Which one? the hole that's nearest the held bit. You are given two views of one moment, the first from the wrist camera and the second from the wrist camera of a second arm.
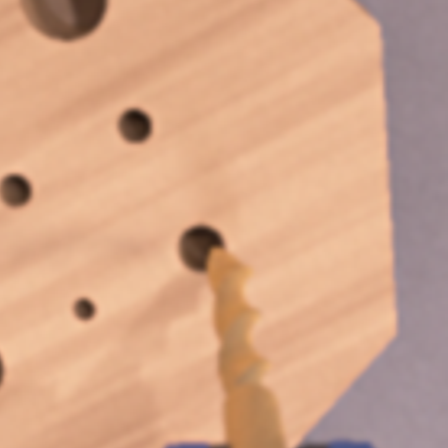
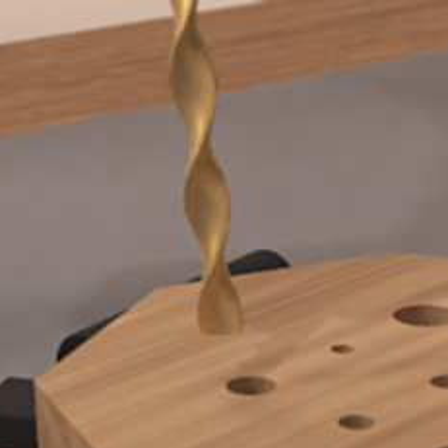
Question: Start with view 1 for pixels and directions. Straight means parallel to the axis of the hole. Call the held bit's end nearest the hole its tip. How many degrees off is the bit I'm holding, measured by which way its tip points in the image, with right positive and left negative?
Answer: -4°

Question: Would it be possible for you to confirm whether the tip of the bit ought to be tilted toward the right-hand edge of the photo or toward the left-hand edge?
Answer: It ought to be tilted toward the right-hand edge.

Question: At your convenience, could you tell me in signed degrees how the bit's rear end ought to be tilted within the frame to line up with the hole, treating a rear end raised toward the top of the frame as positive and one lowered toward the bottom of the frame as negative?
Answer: +5°

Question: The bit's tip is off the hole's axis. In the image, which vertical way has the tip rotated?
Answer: Up

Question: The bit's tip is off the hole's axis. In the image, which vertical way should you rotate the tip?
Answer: Down

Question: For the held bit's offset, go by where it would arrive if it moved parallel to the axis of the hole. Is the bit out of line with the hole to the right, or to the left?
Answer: right
